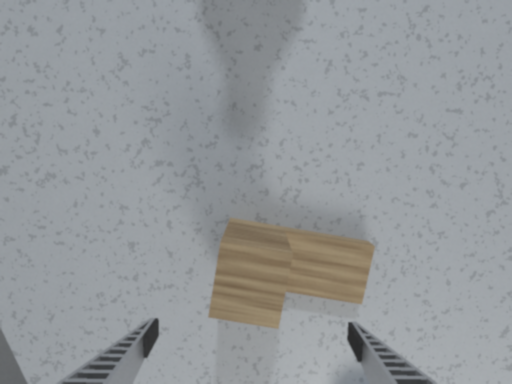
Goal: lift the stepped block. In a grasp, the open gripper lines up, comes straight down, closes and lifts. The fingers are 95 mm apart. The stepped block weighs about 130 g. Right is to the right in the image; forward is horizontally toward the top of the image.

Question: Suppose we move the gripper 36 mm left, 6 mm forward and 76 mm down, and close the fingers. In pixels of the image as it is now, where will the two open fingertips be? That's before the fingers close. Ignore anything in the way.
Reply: (141, 263) and (270, 266)

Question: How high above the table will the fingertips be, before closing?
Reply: 33 mm

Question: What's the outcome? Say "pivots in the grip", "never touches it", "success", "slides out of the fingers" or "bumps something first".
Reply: bumps something first
